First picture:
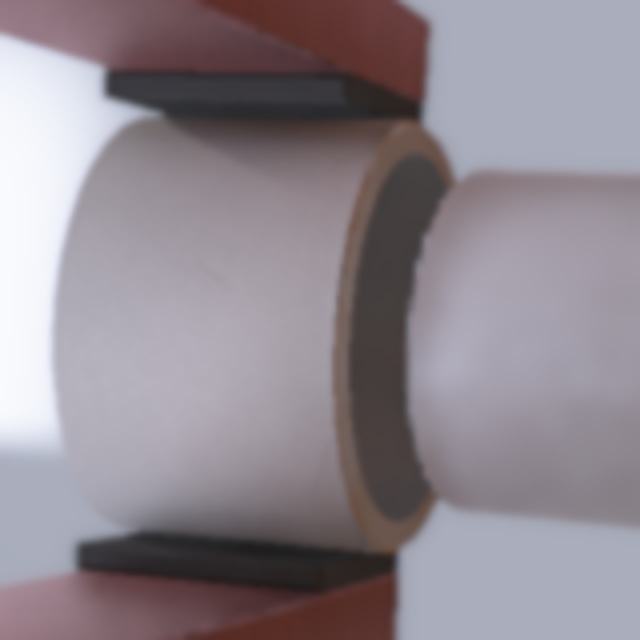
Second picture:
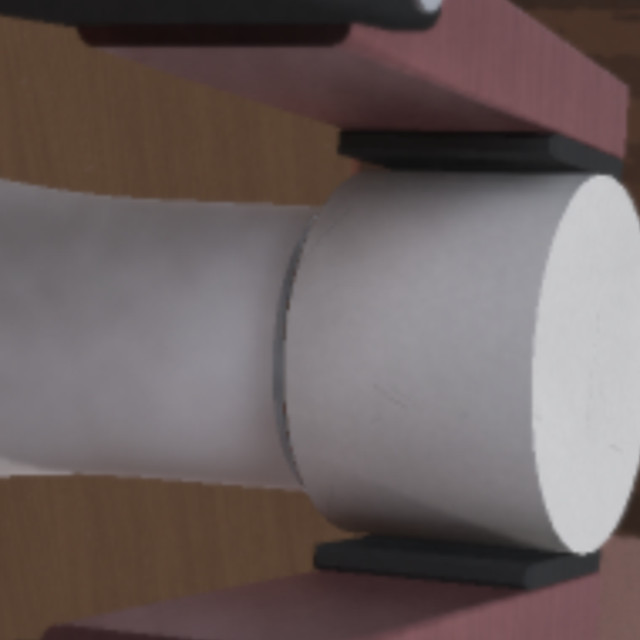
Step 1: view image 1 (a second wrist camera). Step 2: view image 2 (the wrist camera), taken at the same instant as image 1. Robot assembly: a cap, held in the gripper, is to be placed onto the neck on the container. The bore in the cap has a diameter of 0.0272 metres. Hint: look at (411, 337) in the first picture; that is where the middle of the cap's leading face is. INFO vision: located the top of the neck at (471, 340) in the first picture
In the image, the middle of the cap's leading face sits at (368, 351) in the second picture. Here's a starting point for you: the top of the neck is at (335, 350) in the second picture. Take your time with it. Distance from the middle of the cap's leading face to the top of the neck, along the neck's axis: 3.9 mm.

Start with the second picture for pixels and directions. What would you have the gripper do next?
Tilt the cap's tail end 5 deg to the far side, pivoting on its leading end. Shift the cap 2.2 mm to the far side. Then slide it straight on.
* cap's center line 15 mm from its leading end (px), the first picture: (223, 326)
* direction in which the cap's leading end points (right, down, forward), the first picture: [0.95, 0.05, -0.31]
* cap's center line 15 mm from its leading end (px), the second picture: (529, 360)
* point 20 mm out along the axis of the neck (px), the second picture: (552, 363)
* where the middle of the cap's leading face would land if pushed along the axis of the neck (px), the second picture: (326, 348)
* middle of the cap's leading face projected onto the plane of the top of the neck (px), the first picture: (460, 340)
